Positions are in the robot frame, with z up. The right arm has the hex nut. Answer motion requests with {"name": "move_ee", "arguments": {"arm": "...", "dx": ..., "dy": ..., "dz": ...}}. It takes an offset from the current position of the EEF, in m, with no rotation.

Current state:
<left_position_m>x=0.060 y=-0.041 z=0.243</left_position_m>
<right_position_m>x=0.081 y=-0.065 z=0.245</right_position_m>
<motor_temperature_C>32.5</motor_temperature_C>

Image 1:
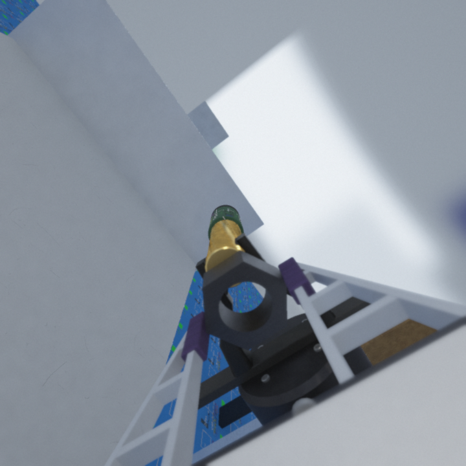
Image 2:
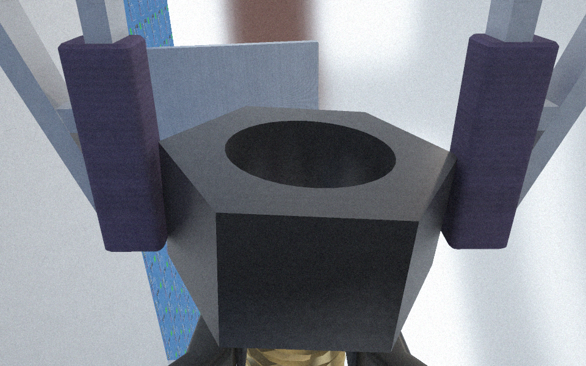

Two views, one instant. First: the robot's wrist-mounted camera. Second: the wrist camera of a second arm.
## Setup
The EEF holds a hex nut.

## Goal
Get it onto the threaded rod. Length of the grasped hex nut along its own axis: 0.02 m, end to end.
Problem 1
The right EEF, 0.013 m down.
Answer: {"name": "move_ee", "arguments": {"arm": "right", "dx": 0.000, "dy": 0.000, "dz": -0.013}}
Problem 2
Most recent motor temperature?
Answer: 32.5 C
